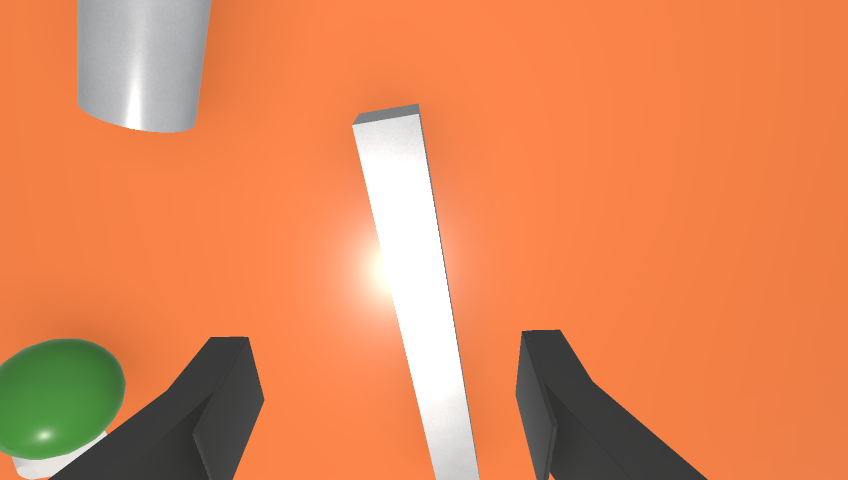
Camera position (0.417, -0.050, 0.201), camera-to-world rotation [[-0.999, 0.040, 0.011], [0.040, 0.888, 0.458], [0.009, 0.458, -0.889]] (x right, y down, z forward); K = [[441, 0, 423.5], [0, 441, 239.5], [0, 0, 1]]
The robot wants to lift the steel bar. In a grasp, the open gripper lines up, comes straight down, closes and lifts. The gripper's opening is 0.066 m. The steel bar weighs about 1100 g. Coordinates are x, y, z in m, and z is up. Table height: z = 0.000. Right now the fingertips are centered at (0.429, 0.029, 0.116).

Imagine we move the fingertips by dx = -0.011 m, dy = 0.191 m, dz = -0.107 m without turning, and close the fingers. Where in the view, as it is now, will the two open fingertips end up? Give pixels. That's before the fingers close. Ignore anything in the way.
(386, 469) and (485, 467)

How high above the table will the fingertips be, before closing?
0.009 m

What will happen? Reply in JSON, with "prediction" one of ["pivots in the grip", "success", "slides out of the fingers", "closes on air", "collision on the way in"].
{"prediction": "pivots in the grip"}

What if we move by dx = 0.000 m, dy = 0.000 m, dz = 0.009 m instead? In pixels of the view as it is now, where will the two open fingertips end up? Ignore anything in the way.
(244, 396) and (525, 390)

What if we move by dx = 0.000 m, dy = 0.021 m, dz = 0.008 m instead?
(264, 454) and (519, 448)
